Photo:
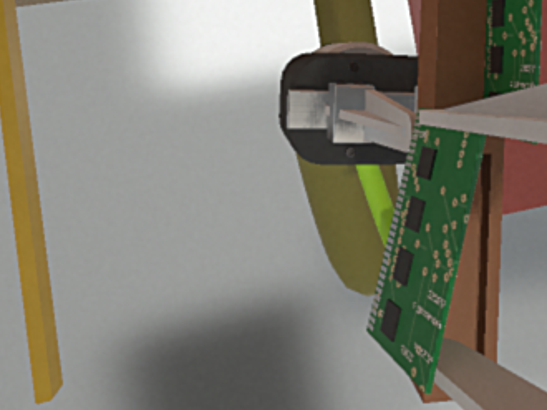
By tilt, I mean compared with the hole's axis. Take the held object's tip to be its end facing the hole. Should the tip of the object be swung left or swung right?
It should be swung right.
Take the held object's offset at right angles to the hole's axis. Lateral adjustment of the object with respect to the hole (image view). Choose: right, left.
Right
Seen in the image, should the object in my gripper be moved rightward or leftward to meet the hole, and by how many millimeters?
Rightward, 29.9 mm
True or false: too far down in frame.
False
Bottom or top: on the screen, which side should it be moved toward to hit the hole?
bottom
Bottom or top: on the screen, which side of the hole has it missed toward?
top
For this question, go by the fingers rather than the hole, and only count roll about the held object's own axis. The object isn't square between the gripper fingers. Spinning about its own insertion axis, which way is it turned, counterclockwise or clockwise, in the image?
clockwise
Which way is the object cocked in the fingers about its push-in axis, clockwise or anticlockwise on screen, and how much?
clockwise, 14°
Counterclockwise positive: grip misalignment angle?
-14°
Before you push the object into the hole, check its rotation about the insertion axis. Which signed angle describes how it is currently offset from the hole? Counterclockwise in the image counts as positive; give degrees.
-13°
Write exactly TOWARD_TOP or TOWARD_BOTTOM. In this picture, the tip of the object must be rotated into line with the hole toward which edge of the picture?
TOWARD_TOP
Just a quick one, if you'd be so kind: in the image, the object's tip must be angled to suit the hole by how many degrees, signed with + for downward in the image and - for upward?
-2°
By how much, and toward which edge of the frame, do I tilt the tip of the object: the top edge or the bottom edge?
2° toward the top edge
